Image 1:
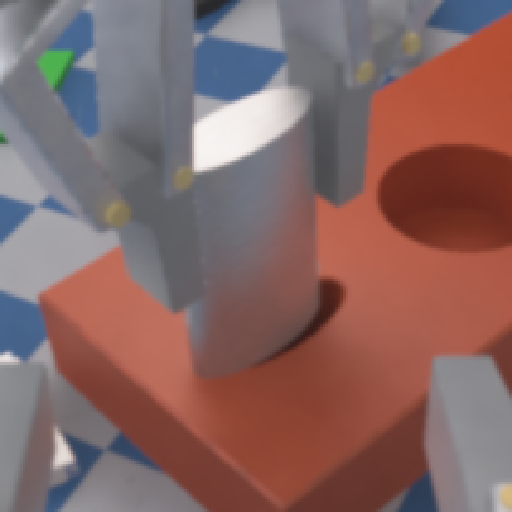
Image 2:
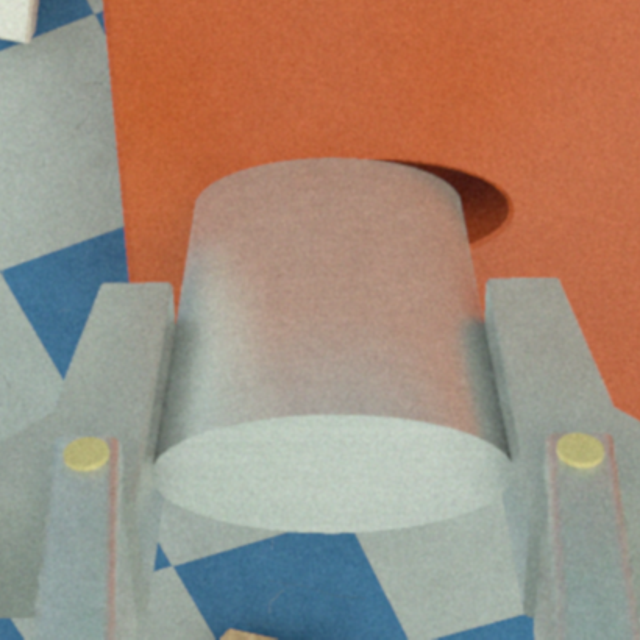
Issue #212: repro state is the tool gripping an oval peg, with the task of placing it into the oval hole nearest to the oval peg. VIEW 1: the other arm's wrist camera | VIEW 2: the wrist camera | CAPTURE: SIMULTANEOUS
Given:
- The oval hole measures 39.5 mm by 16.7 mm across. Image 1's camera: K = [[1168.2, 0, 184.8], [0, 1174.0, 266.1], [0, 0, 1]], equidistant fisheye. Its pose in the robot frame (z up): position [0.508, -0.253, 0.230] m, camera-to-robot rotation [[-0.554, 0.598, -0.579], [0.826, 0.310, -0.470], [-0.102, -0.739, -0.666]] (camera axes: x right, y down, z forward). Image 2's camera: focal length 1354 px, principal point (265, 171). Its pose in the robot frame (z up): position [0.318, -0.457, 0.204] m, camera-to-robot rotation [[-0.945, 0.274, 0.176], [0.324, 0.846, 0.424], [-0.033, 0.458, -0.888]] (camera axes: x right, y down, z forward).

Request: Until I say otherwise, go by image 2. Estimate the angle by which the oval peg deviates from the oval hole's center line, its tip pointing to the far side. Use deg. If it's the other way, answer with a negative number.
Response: 0

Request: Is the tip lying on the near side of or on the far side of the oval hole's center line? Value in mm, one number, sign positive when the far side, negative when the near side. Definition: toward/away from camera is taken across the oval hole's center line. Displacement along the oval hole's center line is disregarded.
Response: -2

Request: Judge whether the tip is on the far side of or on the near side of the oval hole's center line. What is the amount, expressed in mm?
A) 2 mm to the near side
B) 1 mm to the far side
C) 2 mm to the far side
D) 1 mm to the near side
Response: A

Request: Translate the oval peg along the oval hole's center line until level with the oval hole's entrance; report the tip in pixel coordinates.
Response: (327, 206)

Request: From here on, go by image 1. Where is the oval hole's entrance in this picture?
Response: (281, 321)

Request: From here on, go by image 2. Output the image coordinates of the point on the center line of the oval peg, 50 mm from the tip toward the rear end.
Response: (330, 418)

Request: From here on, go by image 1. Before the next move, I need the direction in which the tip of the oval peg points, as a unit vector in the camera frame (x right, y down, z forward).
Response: [0.10, 0.74, 0.67]

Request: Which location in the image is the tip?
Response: (256, 332)

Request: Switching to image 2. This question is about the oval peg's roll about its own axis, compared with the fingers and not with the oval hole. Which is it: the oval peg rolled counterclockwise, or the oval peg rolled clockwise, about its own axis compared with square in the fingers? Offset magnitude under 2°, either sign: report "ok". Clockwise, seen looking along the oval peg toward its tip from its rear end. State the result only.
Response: ok

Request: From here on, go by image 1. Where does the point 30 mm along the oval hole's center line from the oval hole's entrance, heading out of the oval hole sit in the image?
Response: (275, 226)

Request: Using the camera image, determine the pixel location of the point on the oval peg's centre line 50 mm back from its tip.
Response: (242, 165)

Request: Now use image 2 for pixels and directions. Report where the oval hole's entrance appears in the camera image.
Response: (374, 213)

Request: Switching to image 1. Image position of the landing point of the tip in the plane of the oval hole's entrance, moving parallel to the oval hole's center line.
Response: (257, 333)

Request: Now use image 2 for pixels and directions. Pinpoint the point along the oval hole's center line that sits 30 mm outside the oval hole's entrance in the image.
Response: (383, 328)

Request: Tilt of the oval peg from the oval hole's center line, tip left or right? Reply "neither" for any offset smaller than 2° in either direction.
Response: neither

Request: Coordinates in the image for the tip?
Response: (327, 206)
